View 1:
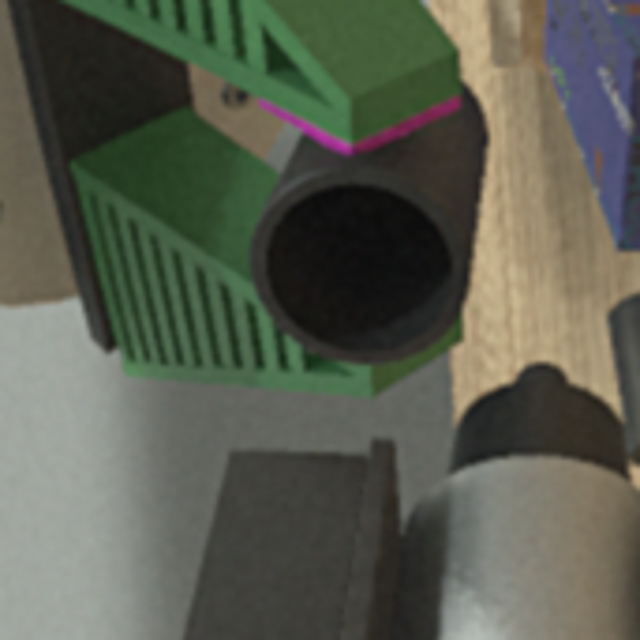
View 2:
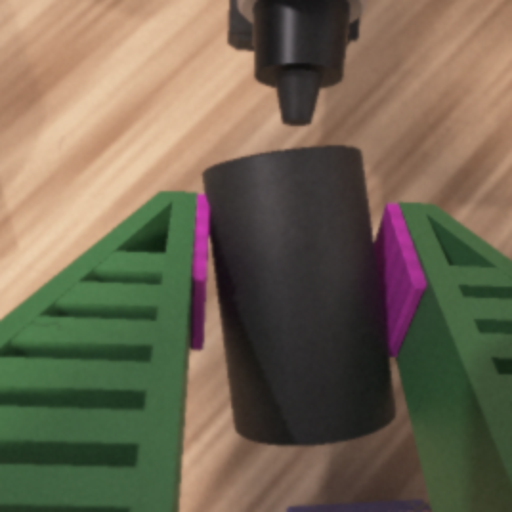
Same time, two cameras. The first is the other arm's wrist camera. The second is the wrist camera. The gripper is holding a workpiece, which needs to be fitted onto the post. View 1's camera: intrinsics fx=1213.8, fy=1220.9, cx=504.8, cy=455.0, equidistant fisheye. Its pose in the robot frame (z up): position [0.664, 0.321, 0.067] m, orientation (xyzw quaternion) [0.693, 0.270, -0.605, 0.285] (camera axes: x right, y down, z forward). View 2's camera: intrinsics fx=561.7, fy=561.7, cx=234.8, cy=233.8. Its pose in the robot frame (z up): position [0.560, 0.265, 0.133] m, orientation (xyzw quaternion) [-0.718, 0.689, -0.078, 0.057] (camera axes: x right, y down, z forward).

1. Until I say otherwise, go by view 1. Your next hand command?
Swing the workpiece's tail end 10 deg towards the camera, pivoting on its leading end. Move the workpiece 16.2 mm right and 2.3 mm away from the camera. Then slide it straight on.
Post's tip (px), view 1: (541, 381)
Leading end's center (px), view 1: (358, 271)
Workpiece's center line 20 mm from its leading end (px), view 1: (387, 177)
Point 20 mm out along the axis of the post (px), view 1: (545, 236)
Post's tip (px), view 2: (296, 122)
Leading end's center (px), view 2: (280, 162)
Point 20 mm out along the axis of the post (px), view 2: (291, 255)
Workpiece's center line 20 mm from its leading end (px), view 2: (302, 325)
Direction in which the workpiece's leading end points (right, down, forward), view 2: [-0.13, -0.99, 0.02]
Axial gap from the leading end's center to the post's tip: 8.7 mm
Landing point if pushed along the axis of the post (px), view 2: (283, 91)
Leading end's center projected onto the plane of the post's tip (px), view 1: (344, 337)

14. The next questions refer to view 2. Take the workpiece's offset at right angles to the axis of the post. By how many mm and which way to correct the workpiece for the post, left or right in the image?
1.9 mm right

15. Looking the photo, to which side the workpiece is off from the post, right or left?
Left

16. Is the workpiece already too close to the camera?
Yes

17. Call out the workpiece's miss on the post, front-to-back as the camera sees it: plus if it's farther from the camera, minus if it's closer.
-16.3 mm

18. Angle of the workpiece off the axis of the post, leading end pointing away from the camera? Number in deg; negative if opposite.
-1
